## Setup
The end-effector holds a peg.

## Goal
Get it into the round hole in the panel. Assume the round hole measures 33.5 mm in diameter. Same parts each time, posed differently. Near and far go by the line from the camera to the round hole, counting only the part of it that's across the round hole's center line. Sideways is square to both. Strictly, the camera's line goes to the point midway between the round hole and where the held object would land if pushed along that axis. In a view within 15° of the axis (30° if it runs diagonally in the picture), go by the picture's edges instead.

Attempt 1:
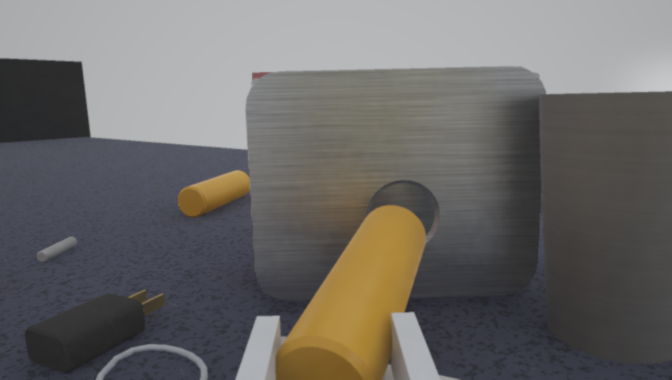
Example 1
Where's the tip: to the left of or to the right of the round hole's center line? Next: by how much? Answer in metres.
0.0081 m left
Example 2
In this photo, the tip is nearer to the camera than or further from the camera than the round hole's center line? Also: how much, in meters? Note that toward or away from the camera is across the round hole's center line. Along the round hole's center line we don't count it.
0.0011 m further
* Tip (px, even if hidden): (393, 234)
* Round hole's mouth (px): (403, 216)
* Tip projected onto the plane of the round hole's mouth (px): (389, 225)

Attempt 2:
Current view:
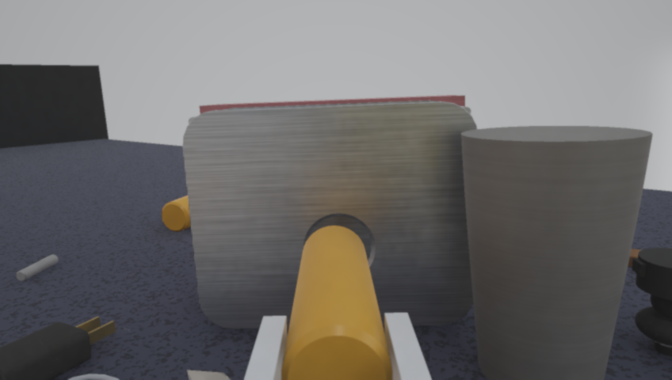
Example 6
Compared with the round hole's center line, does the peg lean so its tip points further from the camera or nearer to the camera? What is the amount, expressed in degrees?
1 degree further
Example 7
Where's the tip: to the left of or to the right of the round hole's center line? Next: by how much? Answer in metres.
0.0023 m left
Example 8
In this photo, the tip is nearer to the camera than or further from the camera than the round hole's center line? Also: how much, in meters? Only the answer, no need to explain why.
0.0008 m nearer
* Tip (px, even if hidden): (334, 254)
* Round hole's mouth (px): (339, 248)
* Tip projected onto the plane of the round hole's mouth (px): (335, 246)
